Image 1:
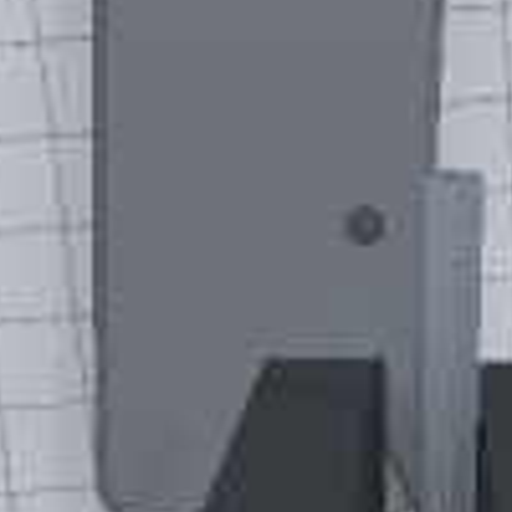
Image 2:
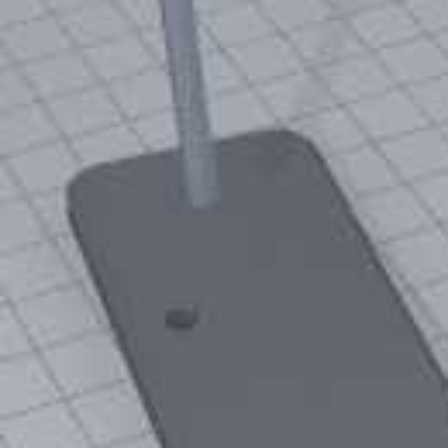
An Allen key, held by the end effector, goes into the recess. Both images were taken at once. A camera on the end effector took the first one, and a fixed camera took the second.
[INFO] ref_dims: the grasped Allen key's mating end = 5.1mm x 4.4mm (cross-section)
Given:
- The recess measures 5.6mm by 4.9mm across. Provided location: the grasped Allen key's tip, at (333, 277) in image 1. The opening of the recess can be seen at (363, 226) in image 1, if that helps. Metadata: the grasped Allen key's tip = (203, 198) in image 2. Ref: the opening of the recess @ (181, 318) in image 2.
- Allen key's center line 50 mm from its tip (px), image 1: (392, 403)
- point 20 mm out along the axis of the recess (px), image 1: (371, 256)
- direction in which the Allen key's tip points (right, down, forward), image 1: [-0.17, -0.33, 0.93]
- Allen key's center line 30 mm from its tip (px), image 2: (181, 42)
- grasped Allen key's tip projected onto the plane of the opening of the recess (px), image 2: (204, 301)
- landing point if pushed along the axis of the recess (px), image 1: (327, 244)
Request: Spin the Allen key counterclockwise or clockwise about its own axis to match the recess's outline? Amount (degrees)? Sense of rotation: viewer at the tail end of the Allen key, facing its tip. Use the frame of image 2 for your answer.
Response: Hard to tell from this view: probably between 21.0° clockwise and 11.0° counterclockwise. A closer look or another angle would help.
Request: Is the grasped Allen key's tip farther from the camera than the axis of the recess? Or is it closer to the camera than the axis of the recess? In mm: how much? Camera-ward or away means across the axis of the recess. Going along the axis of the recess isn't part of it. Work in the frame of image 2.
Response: farther, 4 mm
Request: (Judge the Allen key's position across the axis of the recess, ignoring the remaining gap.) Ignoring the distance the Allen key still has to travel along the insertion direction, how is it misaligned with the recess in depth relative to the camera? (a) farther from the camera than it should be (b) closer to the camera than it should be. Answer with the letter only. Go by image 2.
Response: a
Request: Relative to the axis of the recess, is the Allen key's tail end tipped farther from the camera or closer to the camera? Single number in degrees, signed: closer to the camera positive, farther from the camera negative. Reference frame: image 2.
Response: -0.6
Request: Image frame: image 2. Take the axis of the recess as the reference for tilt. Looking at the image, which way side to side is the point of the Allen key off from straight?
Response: Right
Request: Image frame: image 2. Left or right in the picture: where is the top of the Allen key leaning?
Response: Left
